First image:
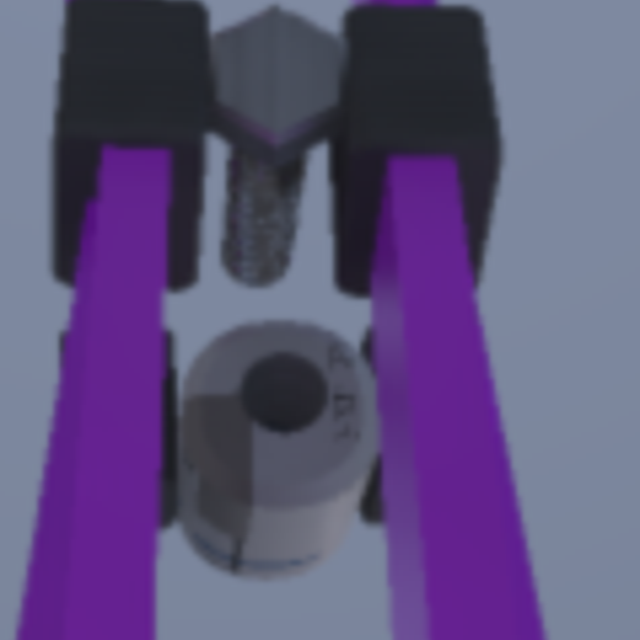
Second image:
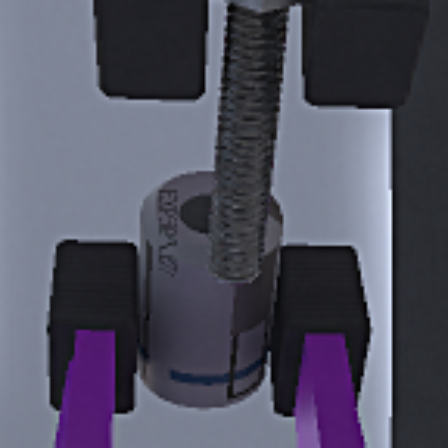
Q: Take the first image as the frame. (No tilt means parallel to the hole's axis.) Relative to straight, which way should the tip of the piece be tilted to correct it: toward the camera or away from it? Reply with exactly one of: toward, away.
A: toward
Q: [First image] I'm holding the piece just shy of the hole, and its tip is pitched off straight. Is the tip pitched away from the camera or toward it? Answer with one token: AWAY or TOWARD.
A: AWAY
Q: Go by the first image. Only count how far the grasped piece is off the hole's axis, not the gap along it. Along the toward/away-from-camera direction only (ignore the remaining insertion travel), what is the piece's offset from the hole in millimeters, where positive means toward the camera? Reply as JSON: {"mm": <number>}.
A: {"mm": -11.0}
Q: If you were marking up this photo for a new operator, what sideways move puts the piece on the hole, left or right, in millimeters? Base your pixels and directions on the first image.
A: Right, 4.0 mm
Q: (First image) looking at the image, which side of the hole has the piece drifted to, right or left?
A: left
